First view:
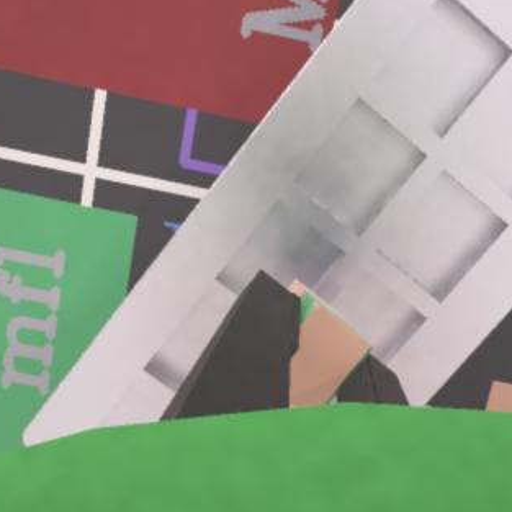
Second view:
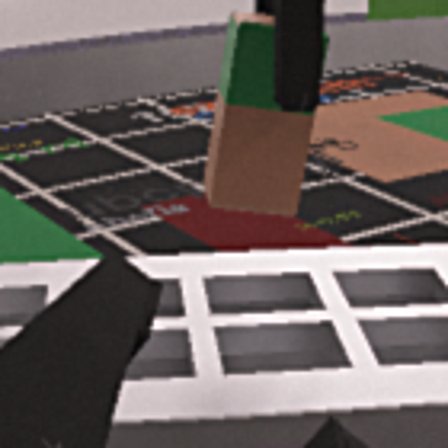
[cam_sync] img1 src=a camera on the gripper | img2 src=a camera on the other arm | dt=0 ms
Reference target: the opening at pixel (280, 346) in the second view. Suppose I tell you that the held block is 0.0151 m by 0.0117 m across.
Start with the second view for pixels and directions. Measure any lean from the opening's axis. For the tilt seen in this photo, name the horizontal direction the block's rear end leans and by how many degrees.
Right, 9°

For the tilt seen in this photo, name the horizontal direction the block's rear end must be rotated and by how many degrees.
Left, 9°

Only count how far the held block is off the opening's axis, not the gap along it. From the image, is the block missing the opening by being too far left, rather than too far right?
Yes

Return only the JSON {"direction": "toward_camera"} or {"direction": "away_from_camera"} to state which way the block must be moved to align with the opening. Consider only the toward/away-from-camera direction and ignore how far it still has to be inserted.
{"direction": "toward_camera"}

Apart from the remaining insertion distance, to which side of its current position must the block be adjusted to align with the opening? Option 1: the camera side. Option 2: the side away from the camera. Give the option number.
1
